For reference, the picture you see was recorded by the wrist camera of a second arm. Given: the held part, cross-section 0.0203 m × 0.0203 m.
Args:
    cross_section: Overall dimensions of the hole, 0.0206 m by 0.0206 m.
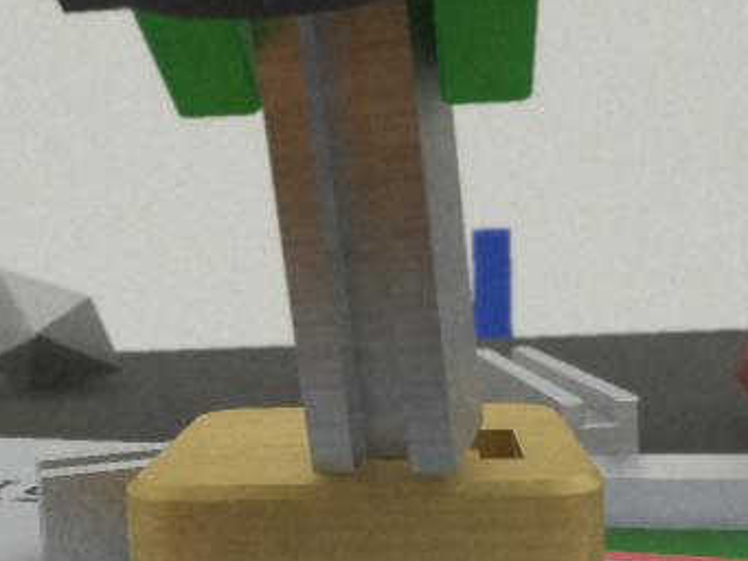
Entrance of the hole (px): (451, 444)
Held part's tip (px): (402, 450)
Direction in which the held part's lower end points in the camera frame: [0.13, 0.97, 0.22]
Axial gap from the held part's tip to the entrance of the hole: 1.9 mm
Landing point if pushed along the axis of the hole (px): (402, 463)
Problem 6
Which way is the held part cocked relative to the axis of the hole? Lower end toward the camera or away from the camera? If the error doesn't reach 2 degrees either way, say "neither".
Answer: Away
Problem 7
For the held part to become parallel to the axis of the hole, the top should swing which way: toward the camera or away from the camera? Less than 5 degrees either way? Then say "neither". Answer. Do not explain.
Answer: Away
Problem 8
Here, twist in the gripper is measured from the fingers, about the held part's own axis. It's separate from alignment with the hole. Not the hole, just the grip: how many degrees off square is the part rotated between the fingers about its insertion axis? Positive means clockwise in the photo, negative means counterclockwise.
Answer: 11°
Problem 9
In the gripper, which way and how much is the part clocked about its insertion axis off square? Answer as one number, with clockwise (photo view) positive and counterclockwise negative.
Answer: 11°
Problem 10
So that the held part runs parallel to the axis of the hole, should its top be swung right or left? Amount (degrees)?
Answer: Right, 5 degrees
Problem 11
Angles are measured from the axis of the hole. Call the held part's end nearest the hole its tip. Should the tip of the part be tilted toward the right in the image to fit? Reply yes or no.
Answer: no
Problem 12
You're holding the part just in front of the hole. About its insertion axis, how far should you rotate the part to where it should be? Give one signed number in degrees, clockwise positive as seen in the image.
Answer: -14°
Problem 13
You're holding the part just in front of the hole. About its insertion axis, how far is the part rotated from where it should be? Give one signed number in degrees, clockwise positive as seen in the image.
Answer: +14°
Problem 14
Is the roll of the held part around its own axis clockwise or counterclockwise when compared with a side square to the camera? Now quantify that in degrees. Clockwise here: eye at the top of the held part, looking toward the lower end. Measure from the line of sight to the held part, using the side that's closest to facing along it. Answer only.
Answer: Clockwise, 17 degrees
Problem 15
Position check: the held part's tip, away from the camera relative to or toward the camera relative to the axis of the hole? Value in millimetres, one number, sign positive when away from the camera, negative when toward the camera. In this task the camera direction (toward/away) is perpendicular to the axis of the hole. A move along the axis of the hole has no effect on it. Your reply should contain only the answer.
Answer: -11.7
